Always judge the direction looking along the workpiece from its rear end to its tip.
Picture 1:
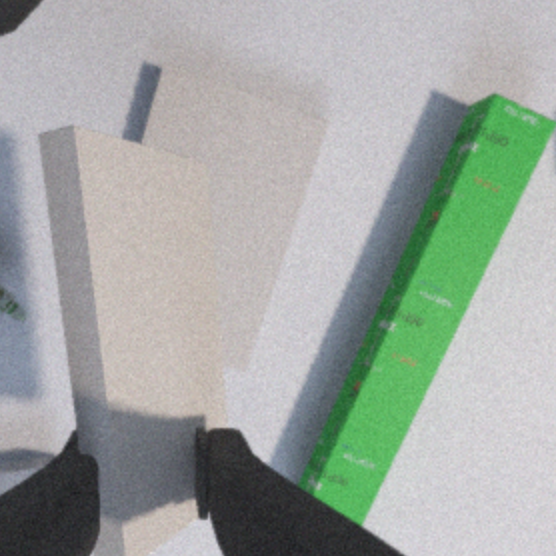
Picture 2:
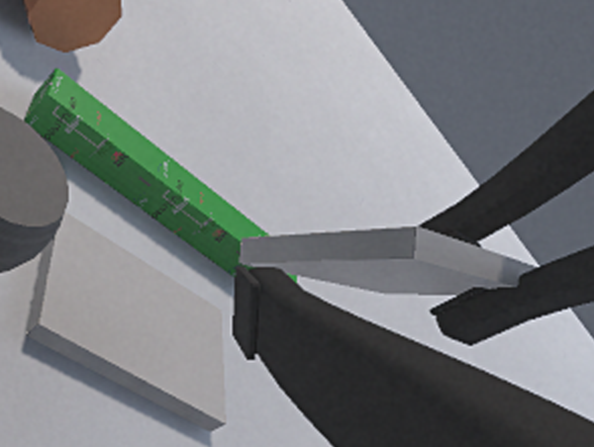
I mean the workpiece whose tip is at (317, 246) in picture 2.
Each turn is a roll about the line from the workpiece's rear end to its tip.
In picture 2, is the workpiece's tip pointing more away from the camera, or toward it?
toward
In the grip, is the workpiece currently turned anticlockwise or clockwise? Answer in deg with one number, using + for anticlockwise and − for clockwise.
29
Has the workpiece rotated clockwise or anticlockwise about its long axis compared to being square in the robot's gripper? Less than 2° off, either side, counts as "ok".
anticlockwise
